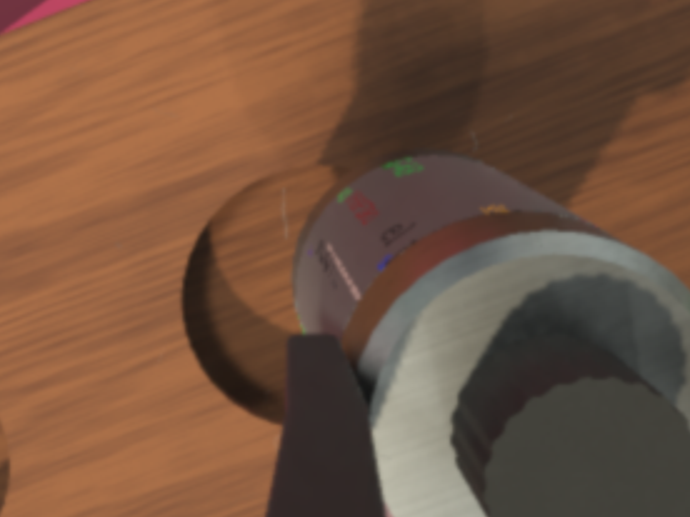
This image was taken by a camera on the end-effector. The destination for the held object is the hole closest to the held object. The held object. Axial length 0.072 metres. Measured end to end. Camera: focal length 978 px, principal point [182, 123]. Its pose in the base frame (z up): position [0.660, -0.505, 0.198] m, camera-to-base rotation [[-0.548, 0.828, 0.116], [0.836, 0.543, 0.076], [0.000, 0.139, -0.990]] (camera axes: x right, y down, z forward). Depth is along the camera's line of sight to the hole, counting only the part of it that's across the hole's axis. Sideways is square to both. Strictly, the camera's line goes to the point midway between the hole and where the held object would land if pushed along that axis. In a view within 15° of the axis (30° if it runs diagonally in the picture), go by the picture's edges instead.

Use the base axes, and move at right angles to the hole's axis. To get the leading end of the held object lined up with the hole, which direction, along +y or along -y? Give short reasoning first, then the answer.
Move right ≈ -17.5 mm, along [-0.91, 0.42, 0.00]
Move to the far side ≈ 0.3 mm, along [0.42, 0.91, 0.00]
y: -17.5 × 0.42 + 0.3 × 0.91 = -7.1 mm
So: -y
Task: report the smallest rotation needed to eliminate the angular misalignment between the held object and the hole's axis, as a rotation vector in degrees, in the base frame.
[0, 0, 0]
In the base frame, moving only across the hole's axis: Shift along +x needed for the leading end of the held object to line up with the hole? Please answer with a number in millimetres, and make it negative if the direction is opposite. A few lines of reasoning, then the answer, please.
Move right ≈ -17.5 mm, along [-0.91, 0.42, 0.00]
Move to the far side ≈ 0.3 mm, along [0.42, 0.91, 0.00]
x: -17.5 × -0.91 + 0.3 × 0.42 = 16.1 mm
So: 16.1
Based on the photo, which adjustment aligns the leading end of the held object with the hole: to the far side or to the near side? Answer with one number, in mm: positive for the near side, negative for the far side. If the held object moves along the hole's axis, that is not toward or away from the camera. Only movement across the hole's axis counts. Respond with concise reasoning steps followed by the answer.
Leading end at [417, 272], hole at [318, 300]
Gap along the axis ≈ 13.5 mm
Pushed straight in, it lands at [399, 250]
Its miss has a component of 1.7 px to the near side
Scale that way ≈ 5.25 px/mm
Offset = 1.7 / 5.25 = 0.3 mm
So: -0.3
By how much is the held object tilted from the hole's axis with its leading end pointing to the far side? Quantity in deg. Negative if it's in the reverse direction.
0
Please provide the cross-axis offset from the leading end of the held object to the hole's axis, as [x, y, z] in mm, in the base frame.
[16.0, -7.1, 0.0]
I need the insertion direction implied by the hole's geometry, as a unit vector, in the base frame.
[0.00, 0.00, -1.00]
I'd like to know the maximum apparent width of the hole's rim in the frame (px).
275 px
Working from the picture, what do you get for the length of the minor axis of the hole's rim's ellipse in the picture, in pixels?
262 px
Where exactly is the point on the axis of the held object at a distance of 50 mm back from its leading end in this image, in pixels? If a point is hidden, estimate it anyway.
[518, 392]
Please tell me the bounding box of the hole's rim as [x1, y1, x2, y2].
[181, 165, 455, 430]
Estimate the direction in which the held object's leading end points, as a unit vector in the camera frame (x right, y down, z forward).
[0.00, -0.14, 0.99]
